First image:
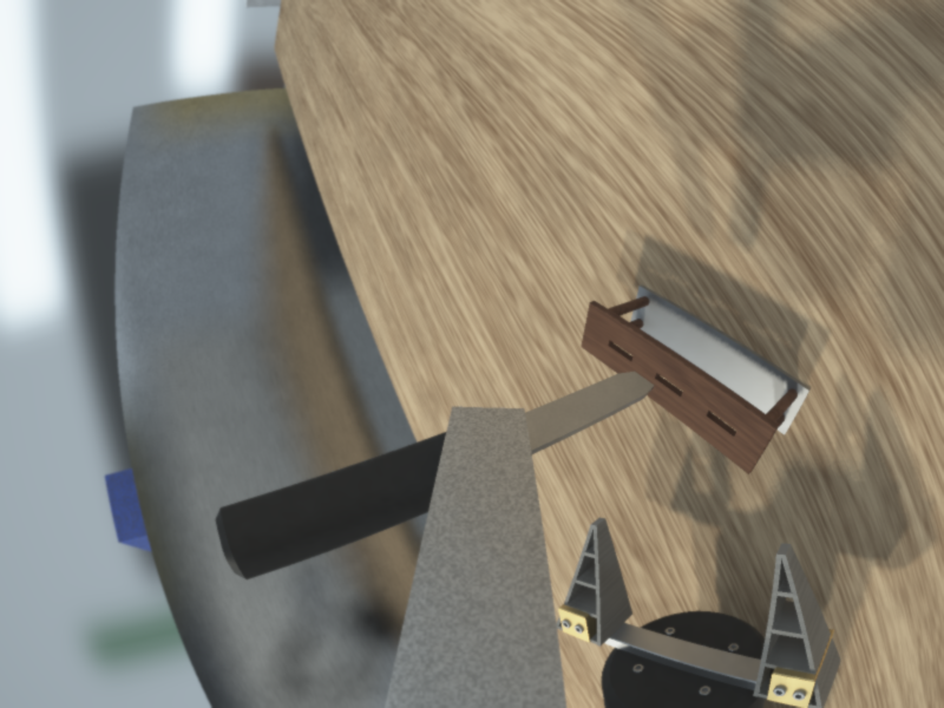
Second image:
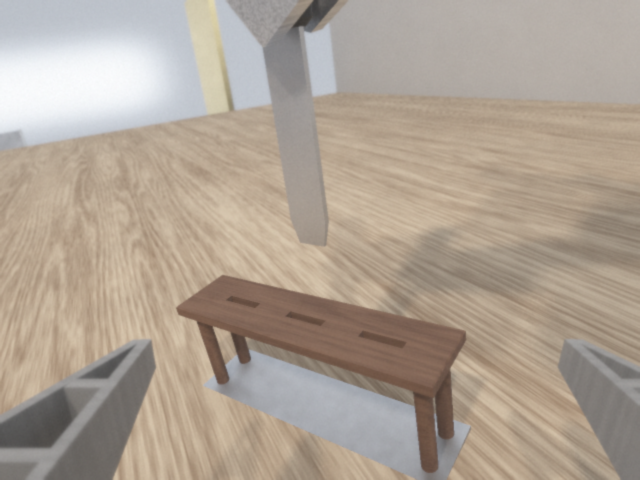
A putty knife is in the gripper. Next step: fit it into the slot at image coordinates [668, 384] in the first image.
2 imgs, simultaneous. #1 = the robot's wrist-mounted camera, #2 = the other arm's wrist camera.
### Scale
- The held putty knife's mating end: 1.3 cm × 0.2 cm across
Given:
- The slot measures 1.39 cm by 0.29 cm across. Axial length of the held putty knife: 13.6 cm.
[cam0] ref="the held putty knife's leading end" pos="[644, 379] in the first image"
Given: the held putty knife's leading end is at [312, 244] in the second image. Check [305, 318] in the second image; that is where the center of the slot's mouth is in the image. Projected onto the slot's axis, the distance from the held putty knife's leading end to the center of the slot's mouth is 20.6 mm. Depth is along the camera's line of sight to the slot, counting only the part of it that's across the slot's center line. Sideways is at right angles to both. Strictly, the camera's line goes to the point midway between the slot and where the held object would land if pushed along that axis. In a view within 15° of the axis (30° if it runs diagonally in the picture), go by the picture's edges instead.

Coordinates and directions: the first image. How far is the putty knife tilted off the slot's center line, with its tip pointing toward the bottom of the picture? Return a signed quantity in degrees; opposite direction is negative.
1

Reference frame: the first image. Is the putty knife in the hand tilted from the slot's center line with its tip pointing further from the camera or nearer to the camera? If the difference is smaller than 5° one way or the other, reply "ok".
ok

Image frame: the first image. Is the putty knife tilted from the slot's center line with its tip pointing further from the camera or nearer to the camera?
Further

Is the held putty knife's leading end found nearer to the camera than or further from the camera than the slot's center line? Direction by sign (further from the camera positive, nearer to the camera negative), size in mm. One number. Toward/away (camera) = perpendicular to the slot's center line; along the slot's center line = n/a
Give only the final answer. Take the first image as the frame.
-9

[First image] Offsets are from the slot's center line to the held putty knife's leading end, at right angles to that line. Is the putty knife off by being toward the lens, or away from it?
Toward the lens, 9 mm.
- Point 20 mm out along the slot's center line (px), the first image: [637, 402]
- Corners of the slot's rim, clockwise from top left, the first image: [656, 372], [683, 391], [680, 397], [654, 378]
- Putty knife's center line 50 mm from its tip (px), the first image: [537, 428]
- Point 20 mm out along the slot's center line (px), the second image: [292, 262]
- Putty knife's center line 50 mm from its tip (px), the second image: [287, 74]
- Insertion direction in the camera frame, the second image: [0.16, 0.89, 0.42]
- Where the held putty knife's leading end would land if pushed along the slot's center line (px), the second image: [323, 299]
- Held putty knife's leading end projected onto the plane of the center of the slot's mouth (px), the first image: [676, 361]
